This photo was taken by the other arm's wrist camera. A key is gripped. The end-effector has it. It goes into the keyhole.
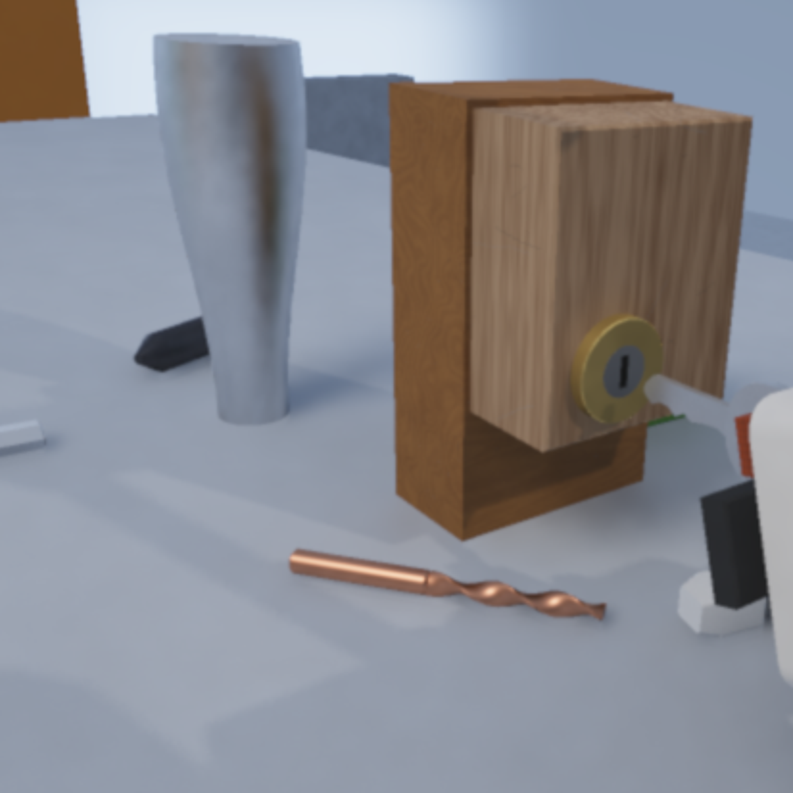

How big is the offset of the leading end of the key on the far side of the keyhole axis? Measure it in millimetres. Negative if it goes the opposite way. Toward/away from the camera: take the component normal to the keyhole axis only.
1
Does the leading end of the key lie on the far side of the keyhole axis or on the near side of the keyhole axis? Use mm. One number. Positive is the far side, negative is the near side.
1
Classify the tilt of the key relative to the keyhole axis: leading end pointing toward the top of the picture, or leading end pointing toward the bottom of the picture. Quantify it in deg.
down, 1°
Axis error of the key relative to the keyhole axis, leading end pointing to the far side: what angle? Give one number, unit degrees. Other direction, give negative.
2
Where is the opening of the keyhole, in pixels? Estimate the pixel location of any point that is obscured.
(624, 371)
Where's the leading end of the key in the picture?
(647, 387)
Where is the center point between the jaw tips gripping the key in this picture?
(760, 439)
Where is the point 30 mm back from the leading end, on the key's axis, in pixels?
(732, 423)
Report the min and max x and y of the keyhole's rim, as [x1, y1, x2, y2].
[619, 354, 629, 388]
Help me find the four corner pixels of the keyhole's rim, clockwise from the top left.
(621, 356), (629, 354), (626, 386), (619, 388)
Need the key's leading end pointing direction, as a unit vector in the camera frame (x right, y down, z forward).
[-0.64, -0.30, 0.70]
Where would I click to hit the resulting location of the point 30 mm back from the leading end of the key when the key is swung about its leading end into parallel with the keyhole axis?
(734, 426)
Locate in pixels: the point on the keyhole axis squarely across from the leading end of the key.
(647, 381)
